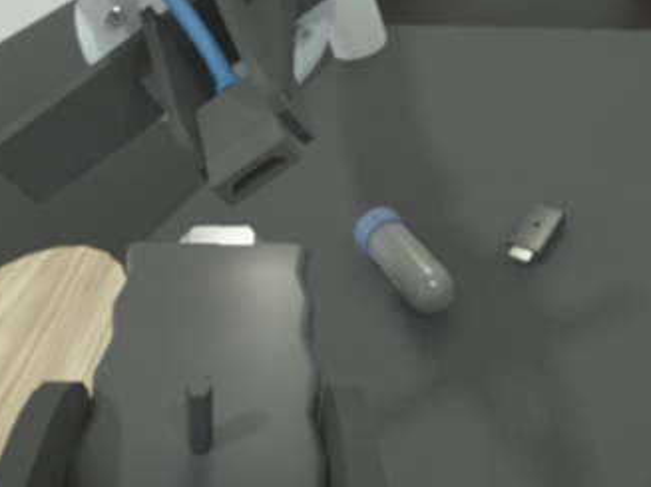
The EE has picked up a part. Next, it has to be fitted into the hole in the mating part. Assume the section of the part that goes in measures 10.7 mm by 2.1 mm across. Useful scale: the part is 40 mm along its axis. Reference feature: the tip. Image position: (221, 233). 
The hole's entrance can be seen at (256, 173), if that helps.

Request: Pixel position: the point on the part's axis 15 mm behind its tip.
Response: (212, 338)
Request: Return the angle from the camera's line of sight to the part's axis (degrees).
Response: 40.0
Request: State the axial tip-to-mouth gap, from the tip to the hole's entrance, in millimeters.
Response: 24
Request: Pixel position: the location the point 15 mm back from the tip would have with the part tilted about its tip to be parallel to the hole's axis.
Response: (243, 342)
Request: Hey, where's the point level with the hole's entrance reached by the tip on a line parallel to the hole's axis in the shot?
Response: (199, 120)
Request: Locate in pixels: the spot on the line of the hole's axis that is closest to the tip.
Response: (292, 291)
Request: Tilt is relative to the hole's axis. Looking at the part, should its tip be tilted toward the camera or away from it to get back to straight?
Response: toward
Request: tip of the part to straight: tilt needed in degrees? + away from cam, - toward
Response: -5.9°
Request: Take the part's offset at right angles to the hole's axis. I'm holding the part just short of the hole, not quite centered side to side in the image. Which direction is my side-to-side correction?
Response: Rightward.
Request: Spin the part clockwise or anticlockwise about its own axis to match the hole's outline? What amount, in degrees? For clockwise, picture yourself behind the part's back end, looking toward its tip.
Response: 36.4° anticlockwise
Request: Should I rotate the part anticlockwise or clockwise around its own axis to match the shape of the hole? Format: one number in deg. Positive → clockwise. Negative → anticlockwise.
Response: -36.4
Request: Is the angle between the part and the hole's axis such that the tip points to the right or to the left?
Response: Right
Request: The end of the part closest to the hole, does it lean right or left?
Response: It leans right.
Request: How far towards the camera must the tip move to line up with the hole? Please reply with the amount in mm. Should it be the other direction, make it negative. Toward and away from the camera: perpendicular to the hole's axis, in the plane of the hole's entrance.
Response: -13
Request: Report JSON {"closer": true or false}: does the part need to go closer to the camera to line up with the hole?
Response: {"closer": false}
